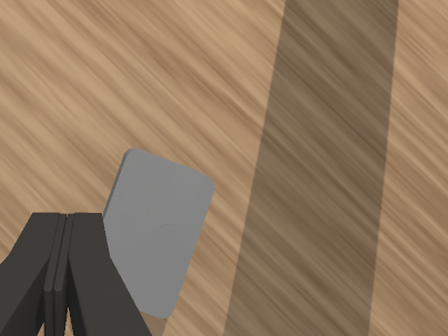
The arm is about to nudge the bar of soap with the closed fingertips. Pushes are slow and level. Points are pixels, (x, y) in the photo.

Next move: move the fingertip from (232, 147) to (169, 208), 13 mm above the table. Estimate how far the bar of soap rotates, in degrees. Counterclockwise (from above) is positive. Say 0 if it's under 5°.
0
